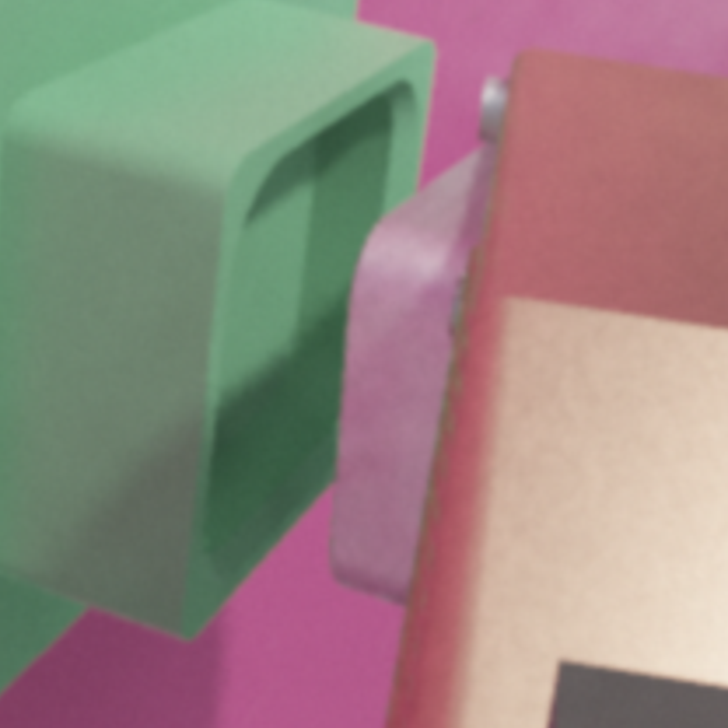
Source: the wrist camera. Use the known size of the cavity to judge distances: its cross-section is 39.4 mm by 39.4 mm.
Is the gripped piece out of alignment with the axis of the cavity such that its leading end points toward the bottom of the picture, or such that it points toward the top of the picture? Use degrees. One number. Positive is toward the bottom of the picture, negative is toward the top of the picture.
1.1

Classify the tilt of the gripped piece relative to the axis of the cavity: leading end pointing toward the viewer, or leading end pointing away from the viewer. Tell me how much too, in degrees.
3.8° away

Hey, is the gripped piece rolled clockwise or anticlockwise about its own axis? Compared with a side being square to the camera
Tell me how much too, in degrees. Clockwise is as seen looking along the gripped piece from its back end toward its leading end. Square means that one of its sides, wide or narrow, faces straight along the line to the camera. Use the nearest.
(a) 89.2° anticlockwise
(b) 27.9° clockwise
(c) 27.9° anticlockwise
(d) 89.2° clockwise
c
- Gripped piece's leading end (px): [422, 350]
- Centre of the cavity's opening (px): [319, 319]
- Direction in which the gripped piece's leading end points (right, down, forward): [-0.93, -0.20, 0.32]
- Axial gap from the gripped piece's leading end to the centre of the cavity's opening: 11.1 mm
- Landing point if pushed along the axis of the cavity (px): [319, 319]
